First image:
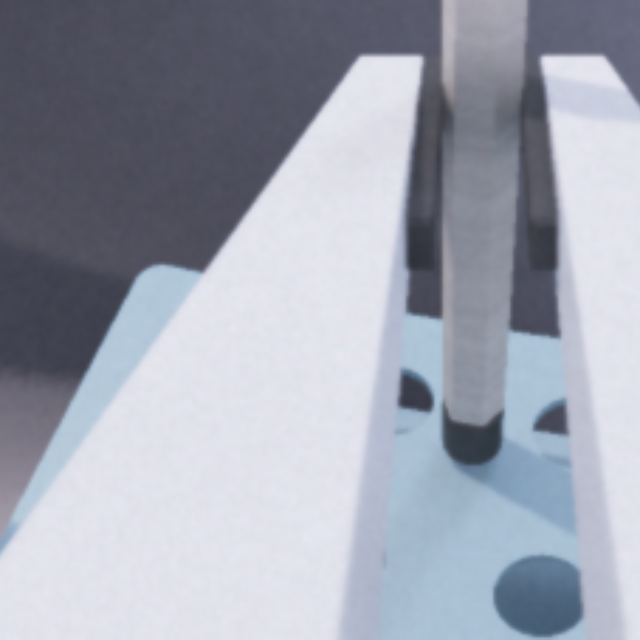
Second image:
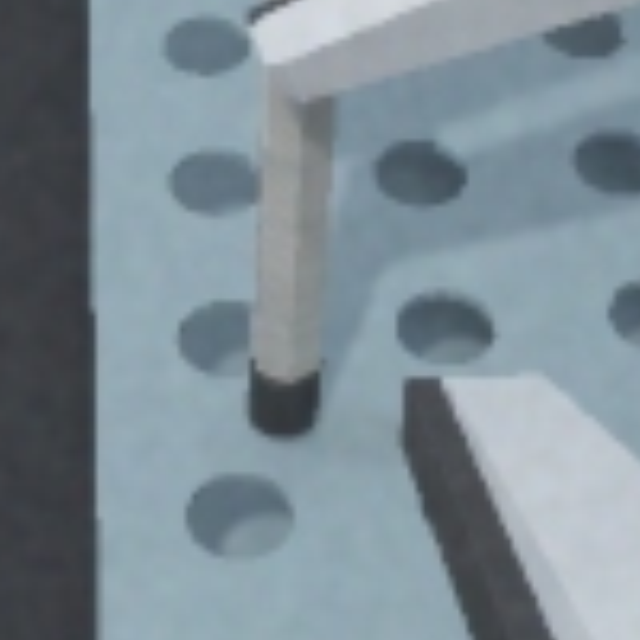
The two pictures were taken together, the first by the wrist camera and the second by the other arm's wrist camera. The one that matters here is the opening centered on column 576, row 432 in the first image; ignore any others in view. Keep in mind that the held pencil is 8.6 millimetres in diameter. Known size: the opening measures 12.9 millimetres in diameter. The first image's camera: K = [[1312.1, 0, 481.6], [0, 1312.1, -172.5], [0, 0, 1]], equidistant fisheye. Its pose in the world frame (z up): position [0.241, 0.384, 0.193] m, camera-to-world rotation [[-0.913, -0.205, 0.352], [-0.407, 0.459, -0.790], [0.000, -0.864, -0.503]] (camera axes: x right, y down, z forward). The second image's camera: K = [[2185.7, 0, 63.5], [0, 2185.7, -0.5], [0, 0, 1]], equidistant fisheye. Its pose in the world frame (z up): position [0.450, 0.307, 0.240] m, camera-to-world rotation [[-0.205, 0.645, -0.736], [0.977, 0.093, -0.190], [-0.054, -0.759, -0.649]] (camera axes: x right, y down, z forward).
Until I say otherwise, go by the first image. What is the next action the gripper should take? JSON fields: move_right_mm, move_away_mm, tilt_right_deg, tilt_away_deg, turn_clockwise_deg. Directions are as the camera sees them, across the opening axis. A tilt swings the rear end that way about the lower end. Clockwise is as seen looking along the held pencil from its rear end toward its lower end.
{"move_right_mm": 14.9, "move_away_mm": 3.6, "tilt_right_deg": -1, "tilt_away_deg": 1, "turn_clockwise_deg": 0}
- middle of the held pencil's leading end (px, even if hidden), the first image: (472, 443)
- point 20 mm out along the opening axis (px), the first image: (584, 351)
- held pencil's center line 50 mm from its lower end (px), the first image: (478, 219)
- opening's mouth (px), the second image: (228, 338)
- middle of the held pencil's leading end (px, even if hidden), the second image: (282, 417)
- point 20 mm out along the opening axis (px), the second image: (228, 229)
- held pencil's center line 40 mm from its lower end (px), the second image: (295, 181)
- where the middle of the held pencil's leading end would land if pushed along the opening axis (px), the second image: (282, 423)
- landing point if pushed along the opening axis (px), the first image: (472, 448)

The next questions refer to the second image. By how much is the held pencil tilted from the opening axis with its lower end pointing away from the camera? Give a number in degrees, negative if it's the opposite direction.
-1
